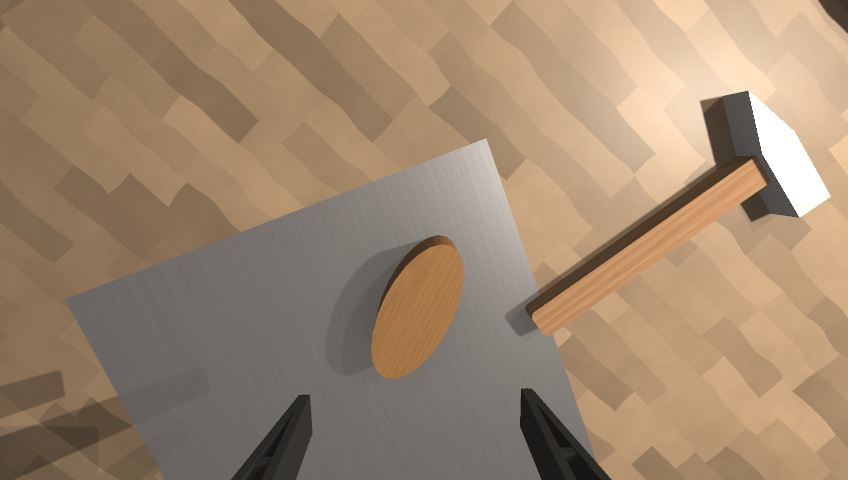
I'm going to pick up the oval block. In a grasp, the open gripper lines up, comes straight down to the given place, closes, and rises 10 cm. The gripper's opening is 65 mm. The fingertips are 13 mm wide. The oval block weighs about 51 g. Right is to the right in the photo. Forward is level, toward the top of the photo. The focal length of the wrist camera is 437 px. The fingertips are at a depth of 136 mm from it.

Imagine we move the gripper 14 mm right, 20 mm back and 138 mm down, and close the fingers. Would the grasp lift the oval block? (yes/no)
no

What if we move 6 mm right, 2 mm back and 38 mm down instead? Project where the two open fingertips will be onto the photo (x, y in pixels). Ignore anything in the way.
(348, 363) and (512, 359)

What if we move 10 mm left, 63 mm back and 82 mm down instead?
(333, 434) and (458, 430)
